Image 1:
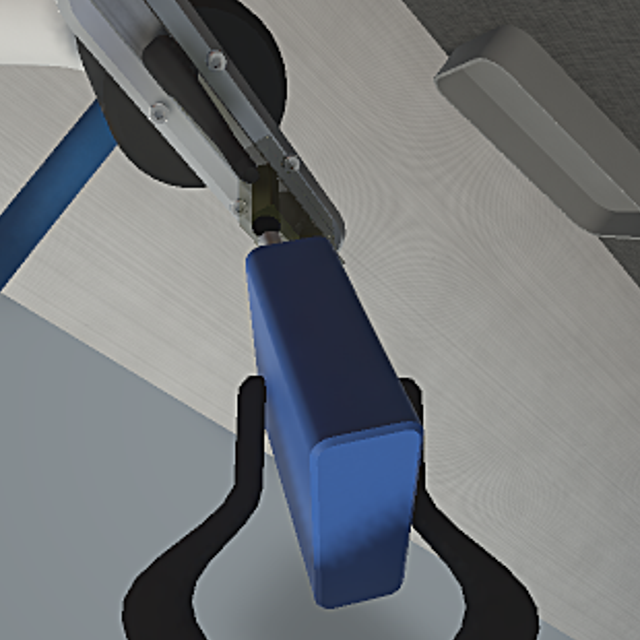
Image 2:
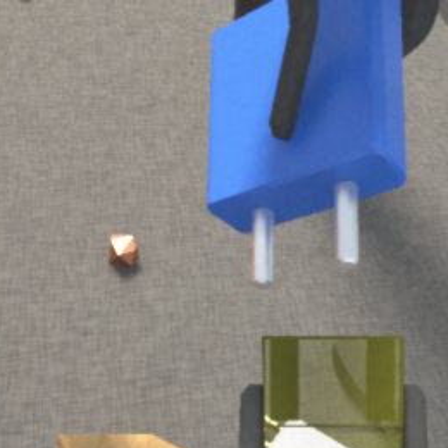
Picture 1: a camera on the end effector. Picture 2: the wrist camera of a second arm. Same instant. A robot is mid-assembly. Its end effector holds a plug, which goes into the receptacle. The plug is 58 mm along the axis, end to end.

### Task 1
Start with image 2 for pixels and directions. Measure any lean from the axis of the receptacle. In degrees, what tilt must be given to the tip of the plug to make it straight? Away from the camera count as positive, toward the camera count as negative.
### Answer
+13.1°
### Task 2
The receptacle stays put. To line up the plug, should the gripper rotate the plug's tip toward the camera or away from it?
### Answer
Rotate the tip 13.1° away from the camera.
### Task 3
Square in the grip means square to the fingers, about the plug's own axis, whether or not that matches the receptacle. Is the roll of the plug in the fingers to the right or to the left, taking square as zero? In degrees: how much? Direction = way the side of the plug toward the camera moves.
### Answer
2.7° right
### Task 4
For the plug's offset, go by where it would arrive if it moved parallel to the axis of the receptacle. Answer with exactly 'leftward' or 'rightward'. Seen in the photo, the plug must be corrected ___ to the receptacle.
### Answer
rightward
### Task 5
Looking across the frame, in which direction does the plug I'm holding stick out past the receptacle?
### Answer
To the left.
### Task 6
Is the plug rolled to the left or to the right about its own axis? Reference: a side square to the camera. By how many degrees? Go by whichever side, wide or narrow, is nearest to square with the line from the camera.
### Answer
31.1° left
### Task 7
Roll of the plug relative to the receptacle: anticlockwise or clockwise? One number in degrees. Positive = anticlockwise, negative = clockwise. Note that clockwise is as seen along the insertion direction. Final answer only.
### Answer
-30.5
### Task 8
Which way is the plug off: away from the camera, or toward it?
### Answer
toward
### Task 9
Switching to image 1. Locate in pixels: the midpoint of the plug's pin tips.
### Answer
(273, 283)
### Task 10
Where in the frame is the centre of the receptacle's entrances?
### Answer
(292, 258)
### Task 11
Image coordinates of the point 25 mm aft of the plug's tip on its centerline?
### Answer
(305, 370)
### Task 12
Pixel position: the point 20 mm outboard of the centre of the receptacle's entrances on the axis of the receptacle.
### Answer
(296, 330)
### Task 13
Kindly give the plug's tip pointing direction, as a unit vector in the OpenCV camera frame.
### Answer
[-0.23, -0.70, 0.67]
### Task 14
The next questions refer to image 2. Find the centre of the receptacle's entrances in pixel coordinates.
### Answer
(332, 337)
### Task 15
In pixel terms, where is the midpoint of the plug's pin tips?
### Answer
(302, 276)
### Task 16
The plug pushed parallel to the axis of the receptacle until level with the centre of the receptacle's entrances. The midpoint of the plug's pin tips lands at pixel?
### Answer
(302, 337)
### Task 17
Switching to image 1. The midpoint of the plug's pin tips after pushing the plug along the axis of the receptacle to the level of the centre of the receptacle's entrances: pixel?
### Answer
(271, 242)
